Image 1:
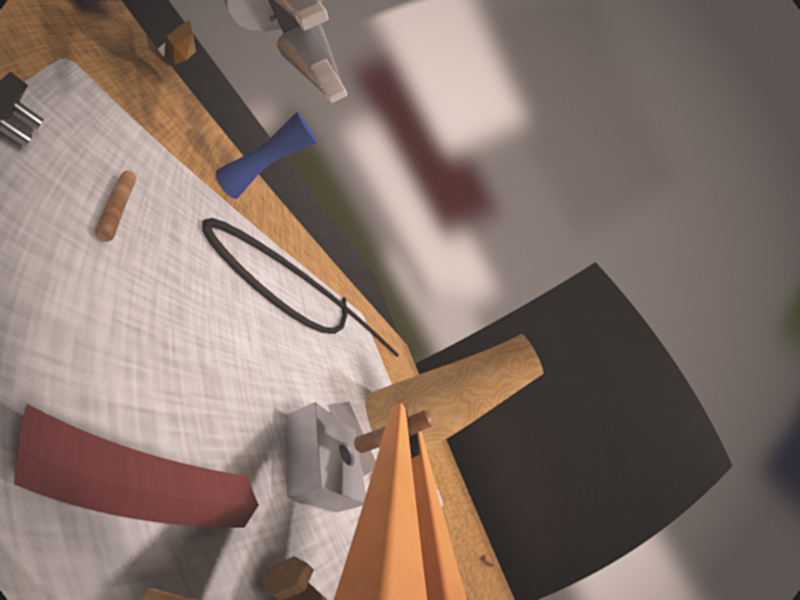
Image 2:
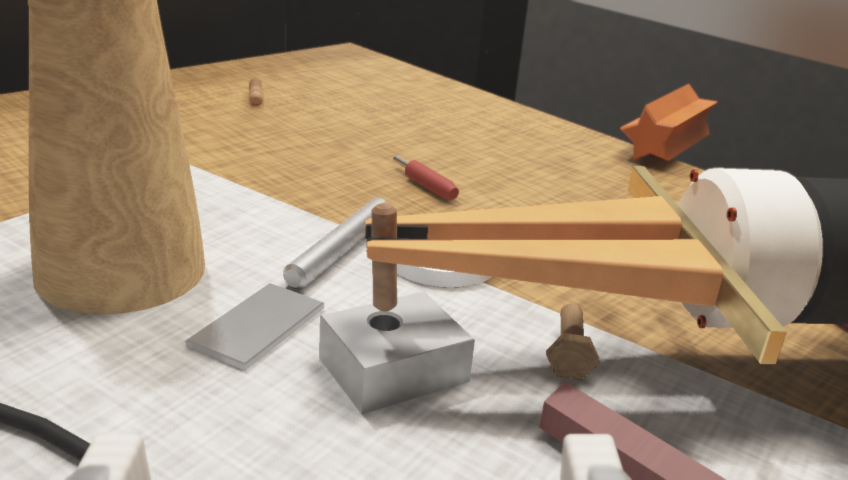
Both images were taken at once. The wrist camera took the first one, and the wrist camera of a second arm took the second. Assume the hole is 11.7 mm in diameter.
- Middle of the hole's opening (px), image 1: [346, 454]
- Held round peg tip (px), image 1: [356, 446]
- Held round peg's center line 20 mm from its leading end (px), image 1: [392, 432]
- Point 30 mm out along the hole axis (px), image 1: [398, 433]
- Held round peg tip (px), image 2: [385, 307]
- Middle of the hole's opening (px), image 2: [385, 320]
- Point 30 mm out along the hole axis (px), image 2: [389, 251]
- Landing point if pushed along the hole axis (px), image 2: [383, 323]
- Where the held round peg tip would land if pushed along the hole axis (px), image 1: [344, 450]
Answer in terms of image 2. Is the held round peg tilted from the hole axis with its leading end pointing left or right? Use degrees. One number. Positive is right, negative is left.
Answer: 4
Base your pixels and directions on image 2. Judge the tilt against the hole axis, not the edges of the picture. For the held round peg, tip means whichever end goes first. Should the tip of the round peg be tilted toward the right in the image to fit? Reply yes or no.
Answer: no
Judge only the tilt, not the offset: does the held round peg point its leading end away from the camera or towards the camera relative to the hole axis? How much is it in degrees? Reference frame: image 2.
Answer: 4° towards
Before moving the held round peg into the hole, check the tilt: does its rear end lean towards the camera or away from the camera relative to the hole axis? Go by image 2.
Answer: Away
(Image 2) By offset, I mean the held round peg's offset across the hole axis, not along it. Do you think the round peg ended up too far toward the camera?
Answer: Yes
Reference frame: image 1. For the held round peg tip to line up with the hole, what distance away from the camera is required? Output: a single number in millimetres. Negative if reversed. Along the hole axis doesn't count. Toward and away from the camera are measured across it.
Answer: 0.8
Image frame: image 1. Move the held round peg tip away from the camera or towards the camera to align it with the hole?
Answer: Away
